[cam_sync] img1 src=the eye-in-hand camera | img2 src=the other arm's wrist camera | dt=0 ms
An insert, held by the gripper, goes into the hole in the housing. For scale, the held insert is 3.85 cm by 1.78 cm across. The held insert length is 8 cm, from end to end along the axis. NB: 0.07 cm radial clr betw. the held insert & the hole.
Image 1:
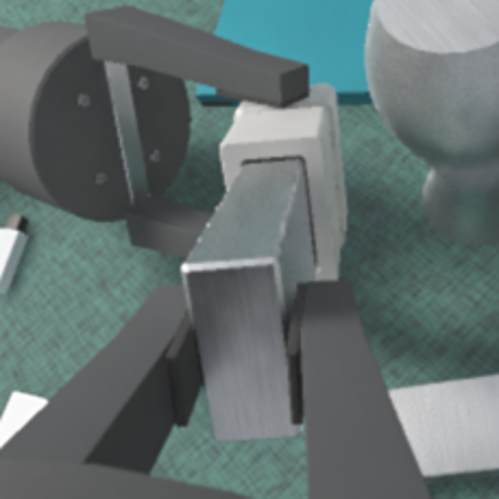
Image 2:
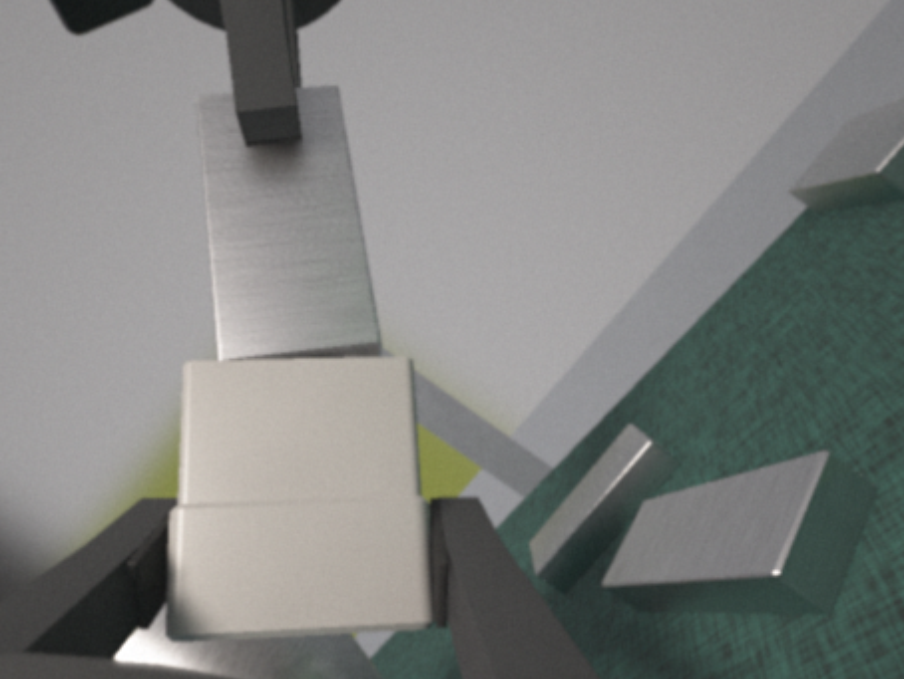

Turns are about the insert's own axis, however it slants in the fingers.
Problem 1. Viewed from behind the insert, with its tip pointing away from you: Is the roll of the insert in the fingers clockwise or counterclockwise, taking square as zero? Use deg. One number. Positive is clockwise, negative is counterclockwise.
-3.1

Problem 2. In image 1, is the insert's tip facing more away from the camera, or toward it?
Away
